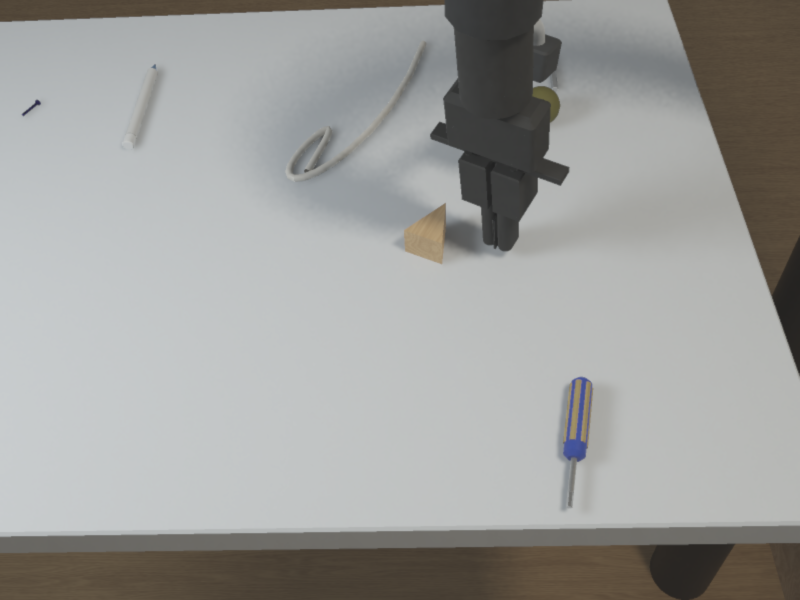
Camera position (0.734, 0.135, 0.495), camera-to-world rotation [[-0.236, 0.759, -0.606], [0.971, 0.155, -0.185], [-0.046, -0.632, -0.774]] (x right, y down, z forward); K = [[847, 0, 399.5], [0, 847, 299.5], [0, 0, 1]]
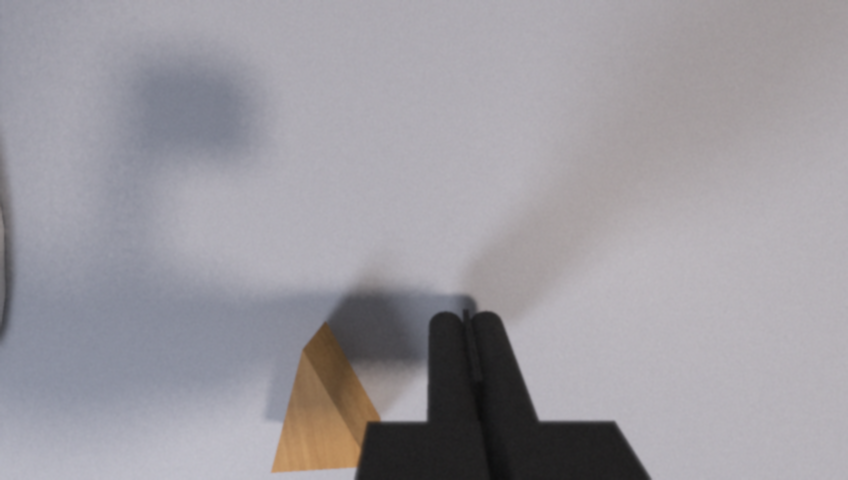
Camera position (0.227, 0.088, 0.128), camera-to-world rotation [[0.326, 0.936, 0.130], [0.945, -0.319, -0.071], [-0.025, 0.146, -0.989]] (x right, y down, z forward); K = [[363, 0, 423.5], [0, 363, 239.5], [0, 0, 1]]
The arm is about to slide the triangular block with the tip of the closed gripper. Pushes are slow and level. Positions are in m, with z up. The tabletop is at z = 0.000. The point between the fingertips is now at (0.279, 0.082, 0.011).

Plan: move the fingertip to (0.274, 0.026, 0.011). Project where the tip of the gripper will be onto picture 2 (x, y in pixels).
(307, 373)

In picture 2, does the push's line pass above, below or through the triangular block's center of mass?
Above it

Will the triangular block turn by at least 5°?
Yes
